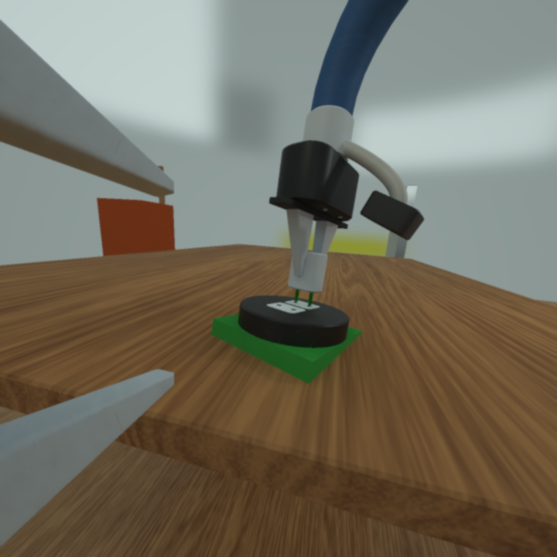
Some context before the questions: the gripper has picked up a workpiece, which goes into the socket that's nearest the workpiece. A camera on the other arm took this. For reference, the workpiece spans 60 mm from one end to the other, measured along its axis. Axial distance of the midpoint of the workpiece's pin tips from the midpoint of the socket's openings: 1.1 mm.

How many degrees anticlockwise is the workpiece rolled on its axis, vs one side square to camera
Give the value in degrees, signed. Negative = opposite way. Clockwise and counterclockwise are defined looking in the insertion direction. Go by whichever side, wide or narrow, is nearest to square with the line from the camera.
-30

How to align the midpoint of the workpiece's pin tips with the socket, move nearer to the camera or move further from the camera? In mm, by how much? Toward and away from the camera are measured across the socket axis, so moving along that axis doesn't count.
Hard to tell from this view: somewhere between 12.0 mm nearer and 12.0 mm further. A closer look or another angle would help.

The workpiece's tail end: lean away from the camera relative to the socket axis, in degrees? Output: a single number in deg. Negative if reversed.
0

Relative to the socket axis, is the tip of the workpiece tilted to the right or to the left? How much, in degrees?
0 deg

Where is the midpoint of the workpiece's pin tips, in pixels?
(302, 303)

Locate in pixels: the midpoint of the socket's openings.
(302, 304)

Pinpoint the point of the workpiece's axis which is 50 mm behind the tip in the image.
(308, 261)

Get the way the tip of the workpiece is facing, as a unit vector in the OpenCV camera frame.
[-0.14, 0.98, 0.12]

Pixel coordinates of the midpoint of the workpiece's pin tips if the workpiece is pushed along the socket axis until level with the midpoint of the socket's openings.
(302, 304)

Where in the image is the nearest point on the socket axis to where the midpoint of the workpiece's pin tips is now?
(302, 303)
